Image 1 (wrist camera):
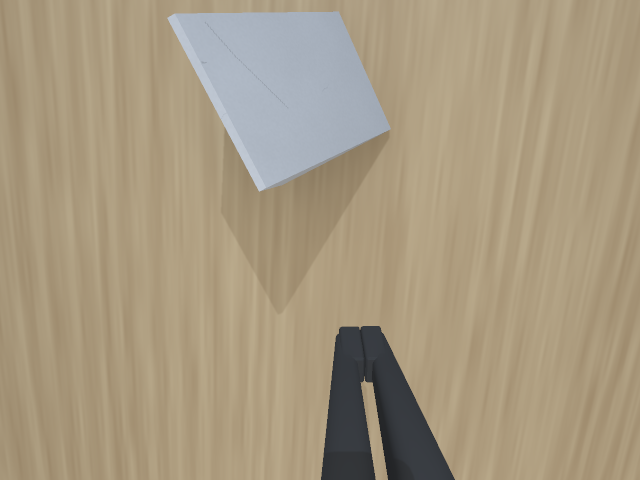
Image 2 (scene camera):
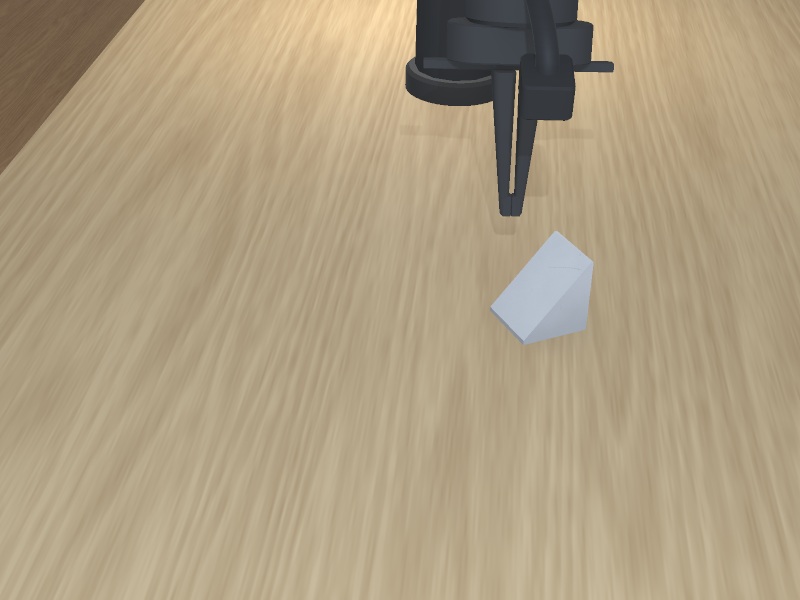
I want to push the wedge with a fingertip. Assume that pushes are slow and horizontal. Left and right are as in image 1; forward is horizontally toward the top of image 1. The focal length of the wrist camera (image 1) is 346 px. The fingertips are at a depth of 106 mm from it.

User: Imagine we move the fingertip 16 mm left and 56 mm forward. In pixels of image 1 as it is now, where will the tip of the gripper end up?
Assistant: (305, 149)

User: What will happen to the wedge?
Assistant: It slides along with almost no turn.

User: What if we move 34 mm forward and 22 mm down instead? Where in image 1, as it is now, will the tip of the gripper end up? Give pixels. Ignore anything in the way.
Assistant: (355, 217)

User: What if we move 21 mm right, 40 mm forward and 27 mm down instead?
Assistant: (411, 200)

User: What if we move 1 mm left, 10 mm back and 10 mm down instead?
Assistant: (353, 351)
